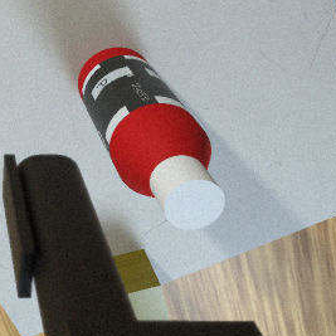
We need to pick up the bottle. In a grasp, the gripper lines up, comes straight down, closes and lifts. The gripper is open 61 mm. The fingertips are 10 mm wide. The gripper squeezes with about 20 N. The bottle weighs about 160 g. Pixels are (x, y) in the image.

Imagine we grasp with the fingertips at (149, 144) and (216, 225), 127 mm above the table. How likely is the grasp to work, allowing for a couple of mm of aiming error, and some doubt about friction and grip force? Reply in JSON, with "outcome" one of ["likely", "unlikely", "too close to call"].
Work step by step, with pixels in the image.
Way in: clear.
The fingers overlap it by 15 mm from their tips.
Width at the pads: 27 mm
Once gripped, the pads press on it head-on.
Weight: about 160 g
Center of mass: (141, 123), 1 mm horizontally from the middle of where it's gripped
The pads can hold that.
Answer: {"outcome": "likely"}
